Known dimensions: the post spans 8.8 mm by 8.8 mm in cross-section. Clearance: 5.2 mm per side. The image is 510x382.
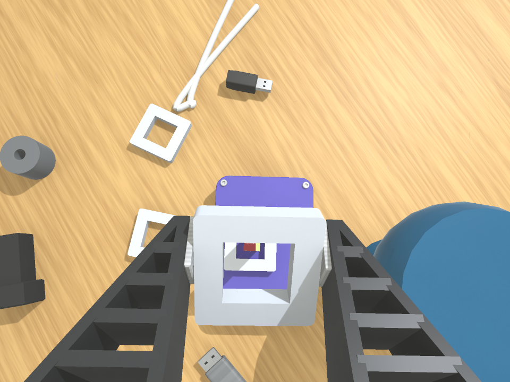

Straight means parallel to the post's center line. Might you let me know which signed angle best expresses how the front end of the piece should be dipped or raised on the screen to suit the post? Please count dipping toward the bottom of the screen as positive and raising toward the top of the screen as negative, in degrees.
+29°
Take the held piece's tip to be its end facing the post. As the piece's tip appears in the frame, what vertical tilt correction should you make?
Tip tilted down
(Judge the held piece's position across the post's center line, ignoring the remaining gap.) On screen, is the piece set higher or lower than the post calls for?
lower
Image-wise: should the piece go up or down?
Up
